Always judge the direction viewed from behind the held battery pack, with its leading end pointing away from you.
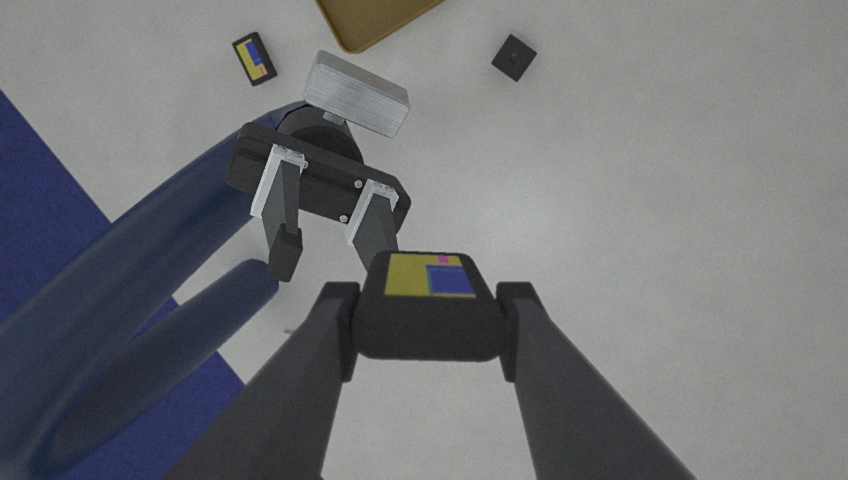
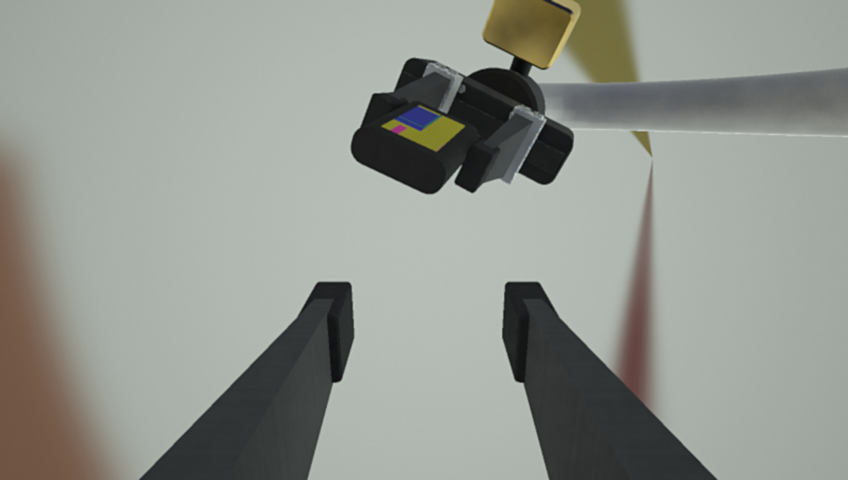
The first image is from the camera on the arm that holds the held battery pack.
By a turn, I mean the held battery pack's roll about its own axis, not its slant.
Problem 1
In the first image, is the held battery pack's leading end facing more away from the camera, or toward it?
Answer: away
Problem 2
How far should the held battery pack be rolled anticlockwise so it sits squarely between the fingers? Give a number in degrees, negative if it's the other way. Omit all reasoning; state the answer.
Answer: 3
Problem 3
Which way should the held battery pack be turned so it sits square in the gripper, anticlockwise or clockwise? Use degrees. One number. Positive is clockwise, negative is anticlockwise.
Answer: -3
